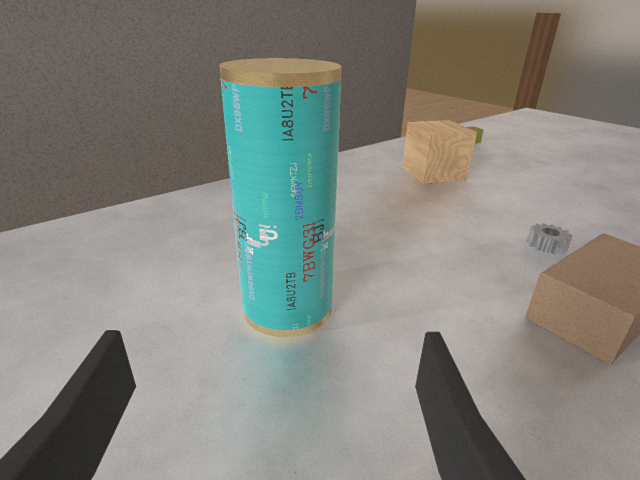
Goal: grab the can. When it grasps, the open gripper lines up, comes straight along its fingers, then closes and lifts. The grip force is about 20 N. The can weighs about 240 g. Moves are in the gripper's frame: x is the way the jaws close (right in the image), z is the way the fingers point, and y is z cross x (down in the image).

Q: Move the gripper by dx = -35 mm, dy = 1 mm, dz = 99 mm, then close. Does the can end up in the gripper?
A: No.
